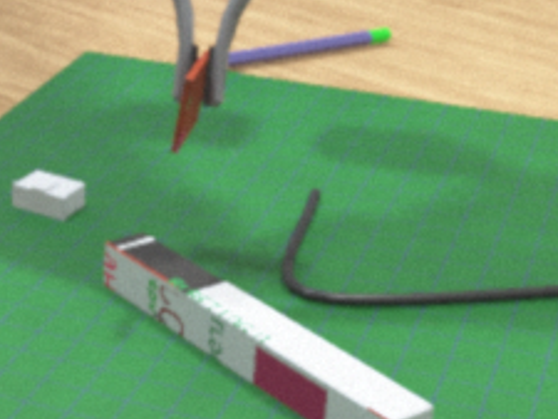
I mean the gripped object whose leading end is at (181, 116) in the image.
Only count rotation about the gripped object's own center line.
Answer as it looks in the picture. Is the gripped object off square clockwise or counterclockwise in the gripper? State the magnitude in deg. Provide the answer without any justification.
8 degrees clockwise

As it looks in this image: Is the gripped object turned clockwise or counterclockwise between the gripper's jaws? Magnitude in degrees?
8 degrees clockwise

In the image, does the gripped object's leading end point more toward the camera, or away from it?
toward
